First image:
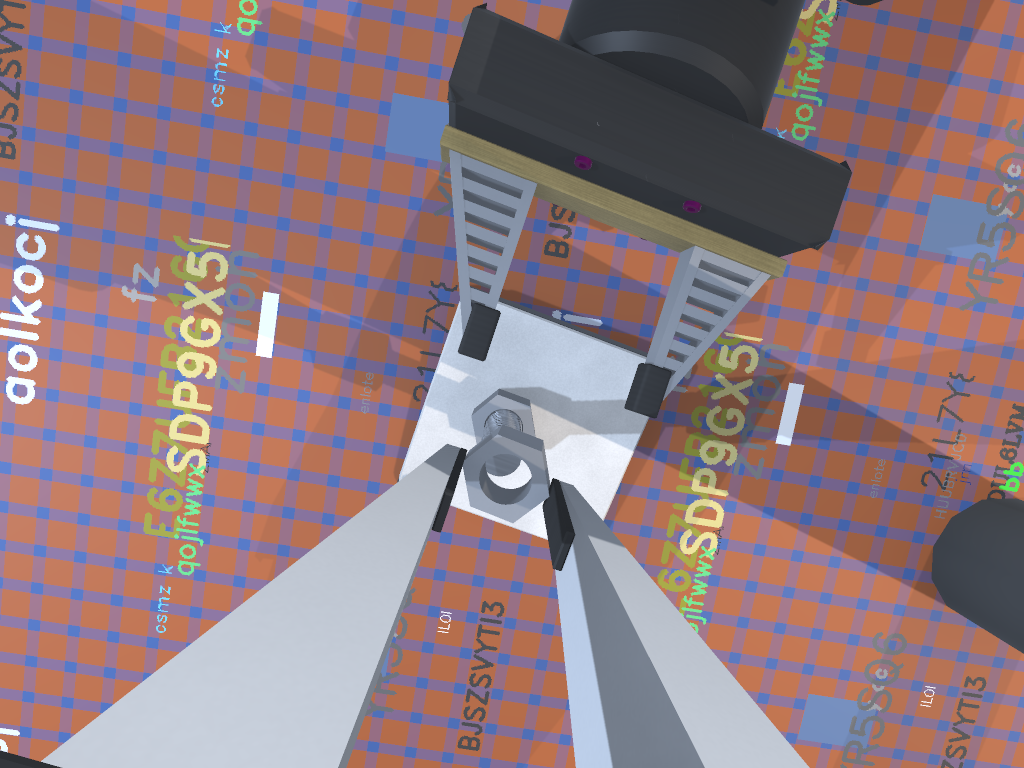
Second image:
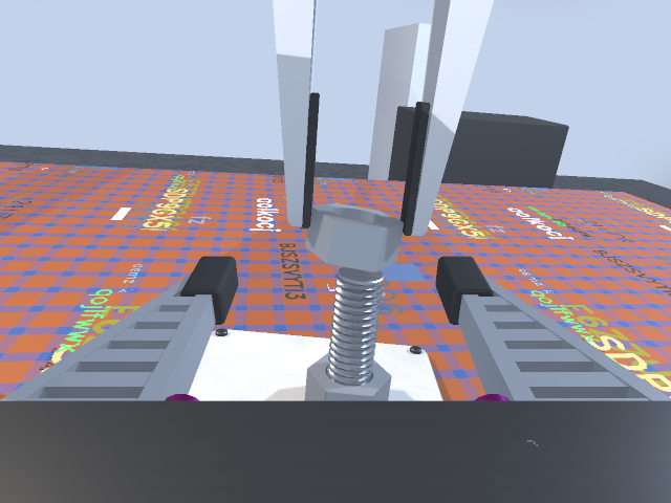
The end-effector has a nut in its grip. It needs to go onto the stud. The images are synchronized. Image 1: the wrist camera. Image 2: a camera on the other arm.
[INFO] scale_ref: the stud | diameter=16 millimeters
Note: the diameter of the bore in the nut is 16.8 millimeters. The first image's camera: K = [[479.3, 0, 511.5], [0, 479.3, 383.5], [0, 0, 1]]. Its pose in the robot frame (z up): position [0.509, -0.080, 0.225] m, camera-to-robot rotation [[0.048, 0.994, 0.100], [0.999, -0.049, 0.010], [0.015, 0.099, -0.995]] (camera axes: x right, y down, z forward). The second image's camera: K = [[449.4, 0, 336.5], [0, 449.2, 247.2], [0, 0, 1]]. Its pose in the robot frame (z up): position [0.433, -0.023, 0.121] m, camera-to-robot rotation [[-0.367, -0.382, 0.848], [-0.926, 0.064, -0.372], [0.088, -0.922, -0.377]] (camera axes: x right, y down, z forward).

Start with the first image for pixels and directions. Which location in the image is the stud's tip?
[499, 456]
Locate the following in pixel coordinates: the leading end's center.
[509, 465]
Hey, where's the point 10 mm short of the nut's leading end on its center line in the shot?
[506, 475]
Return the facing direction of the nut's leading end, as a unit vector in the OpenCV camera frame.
[0.10, -0.16, 0.98]
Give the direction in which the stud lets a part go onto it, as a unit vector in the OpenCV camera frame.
[0.02, -0.19, 0.98]
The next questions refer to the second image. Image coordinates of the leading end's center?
[350, 255]
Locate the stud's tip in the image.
[360, 273]
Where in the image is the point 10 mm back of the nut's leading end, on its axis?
[356, 225]
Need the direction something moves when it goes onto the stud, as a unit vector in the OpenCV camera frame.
[-0.09, 0.95, 0.29]
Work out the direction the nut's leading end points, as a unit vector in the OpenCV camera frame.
[-0.17, 0.94, 0.29]
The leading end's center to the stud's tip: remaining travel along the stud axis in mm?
5.7 mm
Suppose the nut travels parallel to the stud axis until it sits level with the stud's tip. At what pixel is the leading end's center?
[348, 272]
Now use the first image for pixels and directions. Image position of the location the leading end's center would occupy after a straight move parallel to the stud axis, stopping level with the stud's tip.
[510, 459]
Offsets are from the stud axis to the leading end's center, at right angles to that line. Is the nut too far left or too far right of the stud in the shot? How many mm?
Right, 3.7 mm
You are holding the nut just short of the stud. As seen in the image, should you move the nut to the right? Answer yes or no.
No
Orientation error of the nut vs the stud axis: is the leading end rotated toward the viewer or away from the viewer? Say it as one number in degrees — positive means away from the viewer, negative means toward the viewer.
1
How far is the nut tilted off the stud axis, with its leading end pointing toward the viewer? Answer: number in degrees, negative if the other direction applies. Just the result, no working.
-1
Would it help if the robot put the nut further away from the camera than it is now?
No
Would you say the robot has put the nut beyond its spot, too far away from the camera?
Yes
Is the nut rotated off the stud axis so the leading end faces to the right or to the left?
Right
